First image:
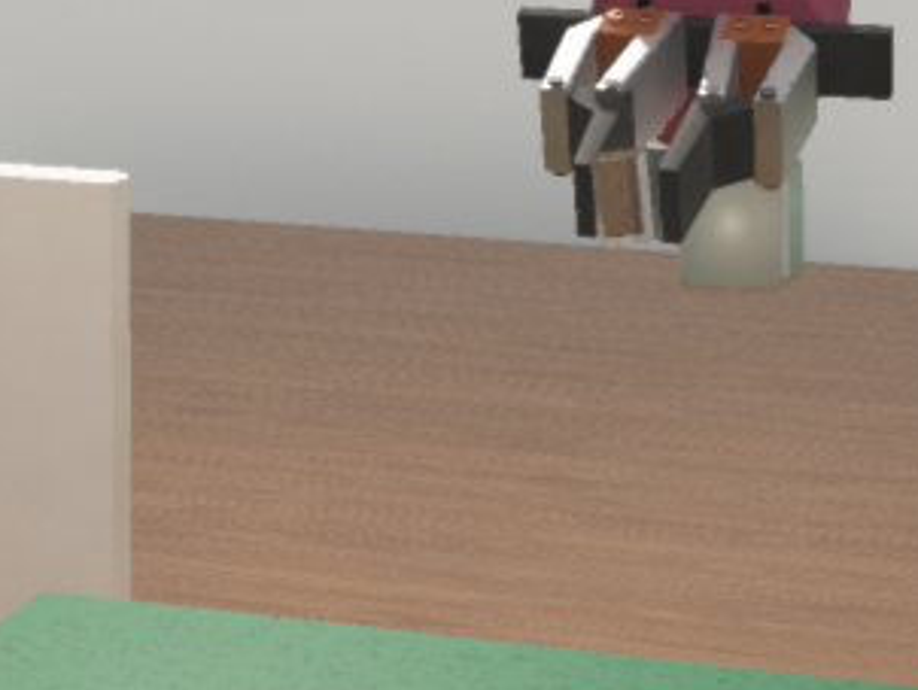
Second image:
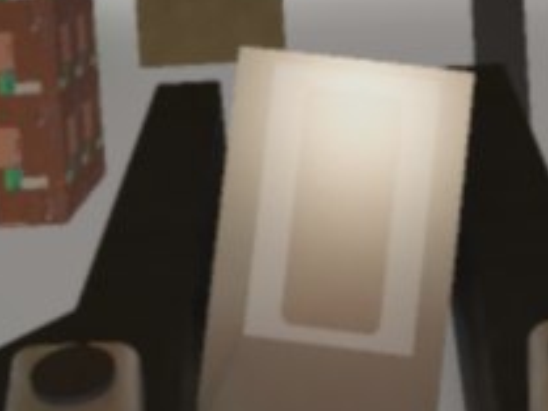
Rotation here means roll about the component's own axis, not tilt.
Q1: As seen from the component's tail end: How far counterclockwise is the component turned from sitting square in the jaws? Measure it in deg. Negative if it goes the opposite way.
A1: -10

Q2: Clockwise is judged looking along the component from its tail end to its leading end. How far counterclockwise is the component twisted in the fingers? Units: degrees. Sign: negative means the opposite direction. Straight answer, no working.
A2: -10
